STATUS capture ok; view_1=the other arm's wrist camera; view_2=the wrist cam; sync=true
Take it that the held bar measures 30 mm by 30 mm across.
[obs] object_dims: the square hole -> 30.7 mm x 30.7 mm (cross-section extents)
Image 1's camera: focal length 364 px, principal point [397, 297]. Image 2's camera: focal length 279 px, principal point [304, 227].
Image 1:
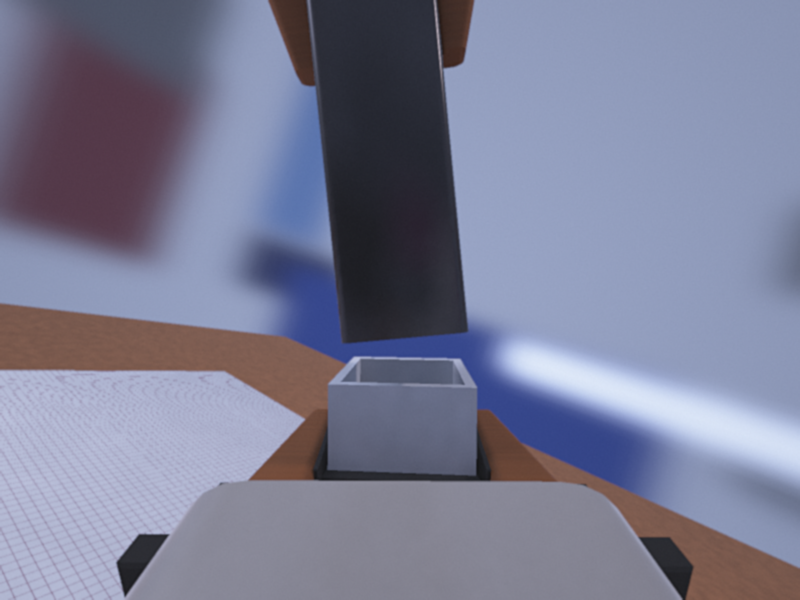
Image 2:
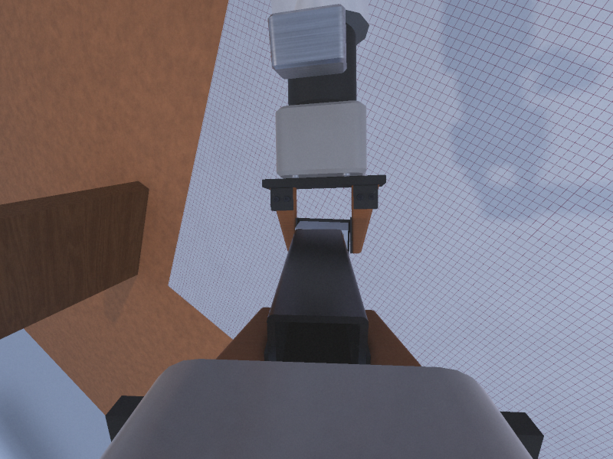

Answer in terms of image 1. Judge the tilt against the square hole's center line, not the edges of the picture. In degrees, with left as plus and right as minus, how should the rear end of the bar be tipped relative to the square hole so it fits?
-6°
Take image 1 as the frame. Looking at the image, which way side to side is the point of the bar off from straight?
Right
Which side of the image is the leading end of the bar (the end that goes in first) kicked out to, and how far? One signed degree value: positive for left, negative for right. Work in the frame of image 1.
-6°
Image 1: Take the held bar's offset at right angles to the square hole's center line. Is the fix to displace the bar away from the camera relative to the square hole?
Yes
